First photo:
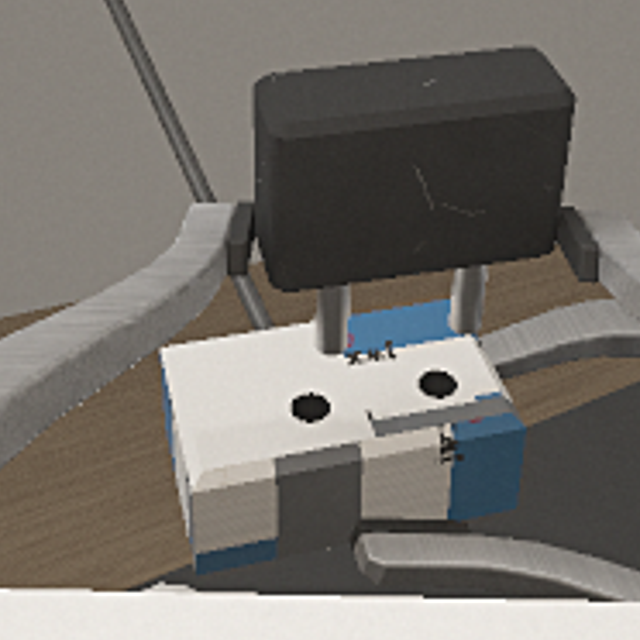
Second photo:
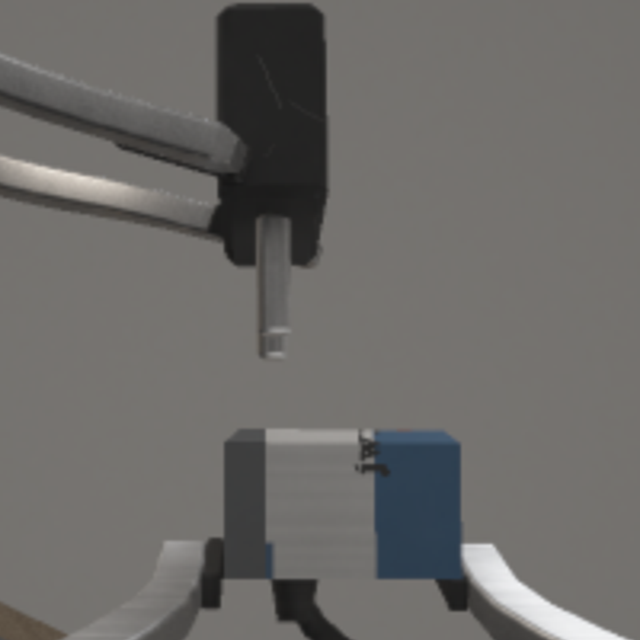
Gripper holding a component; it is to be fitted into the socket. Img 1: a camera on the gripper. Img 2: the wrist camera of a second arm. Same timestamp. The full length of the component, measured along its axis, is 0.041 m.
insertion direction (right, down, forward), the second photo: [0.00, 0.99, -0.12]
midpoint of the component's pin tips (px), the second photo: [273, 347]
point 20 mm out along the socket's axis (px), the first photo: [379, 286]
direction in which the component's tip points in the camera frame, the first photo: [-0.01, 0.86, 0.51]
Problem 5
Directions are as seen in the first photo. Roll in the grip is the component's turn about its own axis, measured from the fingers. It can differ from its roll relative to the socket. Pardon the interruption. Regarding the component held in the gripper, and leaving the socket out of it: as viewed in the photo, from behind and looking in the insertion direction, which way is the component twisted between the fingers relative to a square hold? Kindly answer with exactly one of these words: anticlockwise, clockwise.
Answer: anticlockwise
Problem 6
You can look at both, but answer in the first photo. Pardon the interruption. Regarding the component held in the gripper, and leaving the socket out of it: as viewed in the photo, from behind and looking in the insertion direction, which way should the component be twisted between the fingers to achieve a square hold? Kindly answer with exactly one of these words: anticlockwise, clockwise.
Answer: clockwise
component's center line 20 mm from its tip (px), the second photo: [271, 204]
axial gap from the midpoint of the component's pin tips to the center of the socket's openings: 0.013 m
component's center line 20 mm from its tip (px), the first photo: [406, 220]
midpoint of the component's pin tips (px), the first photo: [398, 337]
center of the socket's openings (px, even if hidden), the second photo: [294, 443]
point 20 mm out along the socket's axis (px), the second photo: [293, 300]
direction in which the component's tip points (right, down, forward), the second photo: [0.01, 0.99, -0.11]
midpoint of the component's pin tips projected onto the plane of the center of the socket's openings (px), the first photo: [395, 407]
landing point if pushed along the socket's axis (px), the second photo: [273, 441]
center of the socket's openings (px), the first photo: [374, 395]
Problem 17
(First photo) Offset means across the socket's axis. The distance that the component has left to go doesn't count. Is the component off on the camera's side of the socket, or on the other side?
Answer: the camera's side
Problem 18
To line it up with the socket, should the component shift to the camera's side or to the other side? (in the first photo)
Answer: the other side
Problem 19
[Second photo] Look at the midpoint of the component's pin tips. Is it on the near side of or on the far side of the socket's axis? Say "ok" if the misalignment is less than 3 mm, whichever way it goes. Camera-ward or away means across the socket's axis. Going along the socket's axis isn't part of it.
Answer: ok
